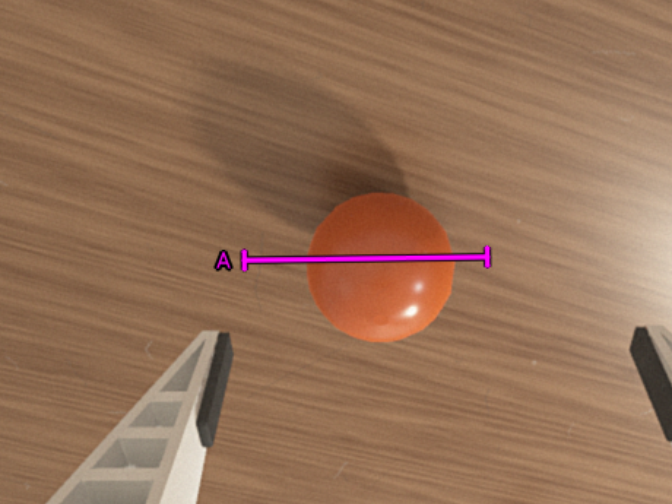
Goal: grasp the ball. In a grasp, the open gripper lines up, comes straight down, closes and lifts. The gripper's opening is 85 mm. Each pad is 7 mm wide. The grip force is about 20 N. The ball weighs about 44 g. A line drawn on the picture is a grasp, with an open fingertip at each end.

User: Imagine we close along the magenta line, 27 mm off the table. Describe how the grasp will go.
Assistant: It's held firmly, and lifts cleanly.
